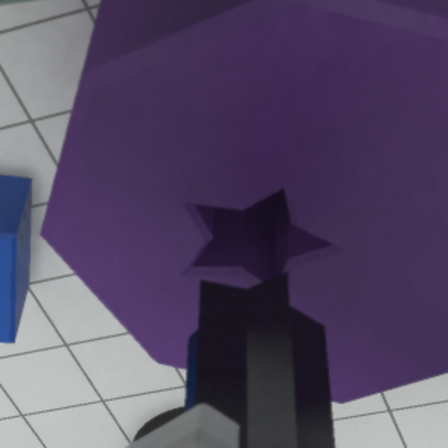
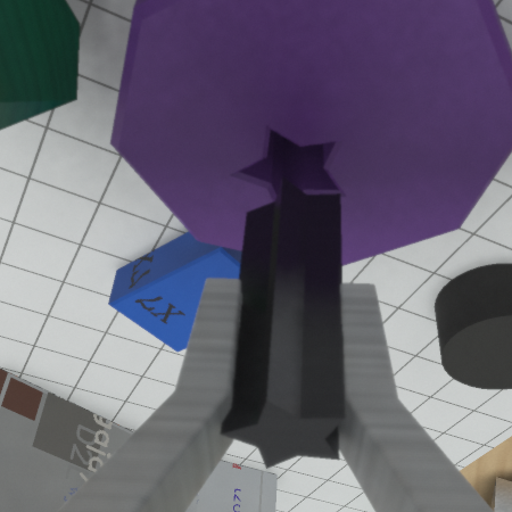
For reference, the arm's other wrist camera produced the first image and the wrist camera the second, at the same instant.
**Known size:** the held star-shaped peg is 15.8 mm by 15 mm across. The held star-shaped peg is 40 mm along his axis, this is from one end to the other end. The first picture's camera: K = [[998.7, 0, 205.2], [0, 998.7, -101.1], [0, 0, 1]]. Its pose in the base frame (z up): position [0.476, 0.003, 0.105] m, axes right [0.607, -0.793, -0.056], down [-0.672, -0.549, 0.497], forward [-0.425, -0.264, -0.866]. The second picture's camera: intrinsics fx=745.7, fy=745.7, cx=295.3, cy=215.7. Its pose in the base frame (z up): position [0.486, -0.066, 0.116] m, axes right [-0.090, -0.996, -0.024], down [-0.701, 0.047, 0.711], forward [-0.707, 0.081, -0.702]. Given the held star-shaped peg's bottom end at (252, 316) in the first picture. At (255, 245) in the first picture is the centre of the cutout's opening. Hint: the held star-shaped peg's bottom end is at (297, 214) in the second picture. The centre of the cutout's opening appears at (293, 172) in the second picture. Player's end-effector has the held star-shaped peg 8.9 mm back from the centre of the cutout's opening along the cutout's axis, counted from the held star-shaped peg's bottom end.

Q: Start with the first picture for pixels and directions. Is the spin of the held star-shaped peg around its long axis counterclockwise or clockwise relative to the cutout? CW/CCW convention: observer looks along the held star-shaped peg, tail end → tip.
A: Clockwise
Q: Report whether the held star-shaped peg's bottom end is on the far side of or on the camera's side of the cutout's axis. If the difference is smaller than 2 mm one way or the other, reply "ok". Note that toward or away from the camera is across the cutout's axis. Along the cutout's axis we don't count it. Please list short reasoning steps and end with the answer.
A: The first picture: tip at (252, 316), cutout at (255, 245)
The second picture: tip at (297, 214), cutout at (293, 172)
Let g be the gap along the axis, d the offset away from the first picture's camera, and s the offset to the right in the first picture
s ≈ -0.1 mm
In the first picture it looks 7.7 mm out along the axis: 0.75 g + 0.66 d = 7.7
In the second picture it looks 1.0 mm across the axis (right is positive): 0.71 d + 0.71 s = 1.0
Solving: g = 8.9 mm, d = 1.5 mm
Answer: ok
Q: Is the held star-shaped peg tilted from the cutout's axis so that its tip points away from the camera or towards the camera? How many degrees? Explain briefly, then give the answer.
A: Tip at (252, 316)
10 mm back along its center line: (253, 397)
If it were straight, that would be at (251, 399)
The difference has a component of 2.3 px towards the camera
At about 5.94 px/mm, that's 2.3 / 5.94 = 0.4 mm
Its tail end leans asin(0.4 / 10) = 2° that way, so its tip points away from the camera
Answer: 2 degrees away
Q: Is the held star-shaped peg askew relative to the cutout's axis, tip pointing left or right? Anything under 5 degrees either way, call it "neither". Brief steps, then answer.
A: Tip at (252, 316)
10 mm back along its center line: (253, 397)
If it were straight, that would be at (251, 399)
The difference has a component of 2.4 px right
At about 9.62 px/mm, that's 2.4 / 9.62 = 0.2 mm
Its tail end leans asin(0.2 / 10) = 1° that way, so its tip points left
Answer: neither
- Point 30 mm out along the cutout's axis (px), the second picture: (287, 314)
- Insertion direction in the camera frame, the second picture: [0.02, -0.71, 0.70]
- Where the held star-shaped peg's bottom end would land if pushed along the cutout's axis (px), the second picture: (298, 177)
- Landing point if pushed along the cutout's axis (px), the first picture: (253, 253)
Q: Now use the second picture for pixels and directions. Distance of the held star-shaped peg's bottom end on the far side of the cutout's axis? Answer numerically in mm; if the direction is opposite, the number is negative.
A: +1.2
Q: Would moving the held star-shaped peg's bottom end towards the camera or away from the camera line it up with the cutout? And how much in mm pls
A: 1.2 mm towards
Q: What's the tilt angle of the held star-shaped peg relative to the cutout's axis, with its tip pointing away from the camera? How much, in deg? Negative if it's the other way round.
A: +3
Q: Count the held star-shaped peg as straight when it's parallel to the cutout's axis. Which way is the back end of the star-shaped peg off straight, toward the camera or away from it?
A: Toward the camera, by 3°.
